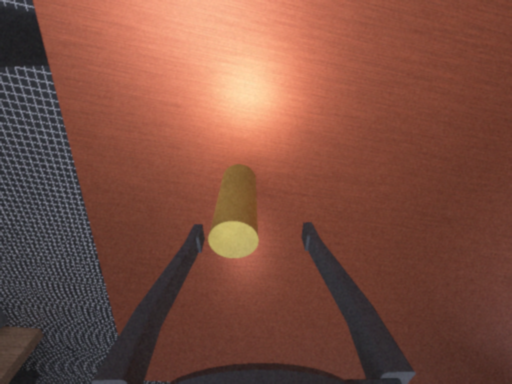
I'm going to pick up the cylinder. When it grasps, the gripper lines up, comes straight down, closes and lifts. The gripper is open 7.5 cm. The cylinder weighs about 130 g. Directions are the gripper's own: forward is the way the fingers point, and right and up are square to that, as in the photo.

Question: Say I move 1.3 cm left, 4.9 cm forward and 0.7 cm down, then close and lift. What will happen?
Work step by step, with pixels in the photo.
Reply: Open fingertips: [200, 203] and [278, 202]
Their height above the table: 6.9 cm
Way in: clear.
The fingers overlap it by 4.1 cm from their tips.
Width at the pads: 4.1 cm
Once gripped, the pads press on it about 10° from head-on.
Weight: about 130 g
Center of mass: [237, 203], 1.1 cm horizontally from the middle of where it's gripped
The pads can hold that.
Answer: It's held firmly, and lifts cleanly.

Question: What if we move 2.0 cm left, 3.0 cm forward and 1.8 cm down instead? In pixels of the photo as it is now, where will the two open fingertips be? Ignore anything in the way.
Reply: [190, 224] and [271, 223]

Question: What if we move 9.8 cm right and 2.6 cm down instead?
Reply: [326, 253] and [415, 251]
